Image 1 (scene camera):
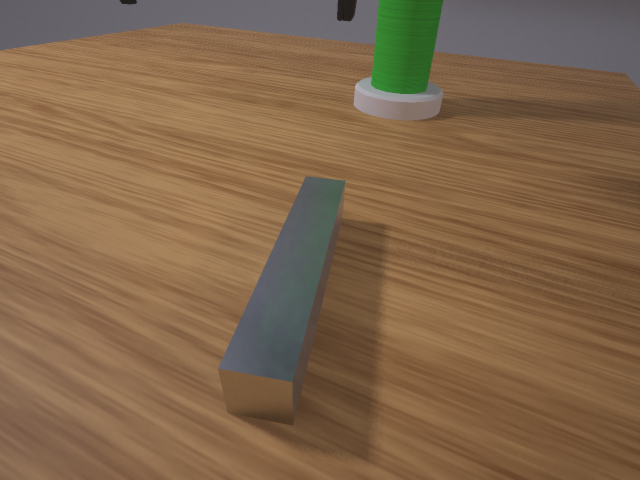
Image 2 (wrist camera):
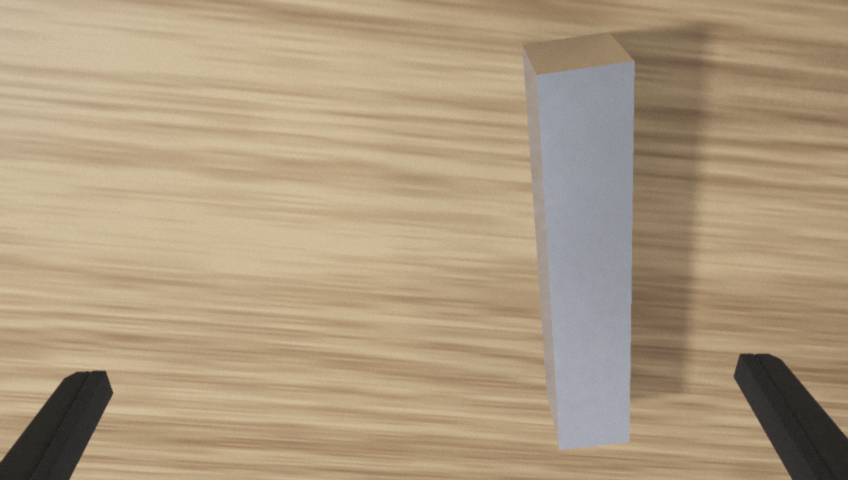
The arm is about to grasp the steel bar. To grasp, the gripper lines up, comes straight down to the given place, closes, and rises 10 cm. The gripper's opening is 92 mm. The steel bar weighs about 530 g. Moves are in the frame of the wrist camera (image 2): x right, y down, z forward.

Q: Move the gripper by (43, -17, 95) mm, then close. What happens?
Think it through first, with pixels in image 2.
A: Open fingertips: (412, 251) and (737, 243)
Their height above the table: 14 mm
Way in: clear.
The fingers overlap it by 11 mm from their tips.
Width at the pads: 22 mm
Once gripped, the pads press on it about 5° from head-on.
Weight: about 530 g
Center of mass: (581, 264), 7 mm horizontally from the middle of where it's gripped
The pads can hold that.
Answer: It's held firmly, and lifts cleanly.

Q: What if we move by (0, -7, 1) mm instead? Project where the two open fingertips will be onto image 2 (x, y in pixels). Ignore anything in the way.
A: (114, 329) and (731, 313)

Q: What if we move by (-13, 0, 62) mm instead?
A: (173, 327) and (564, 317)

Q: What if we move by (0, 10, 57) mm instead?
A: (219, 374) and (623, 363)
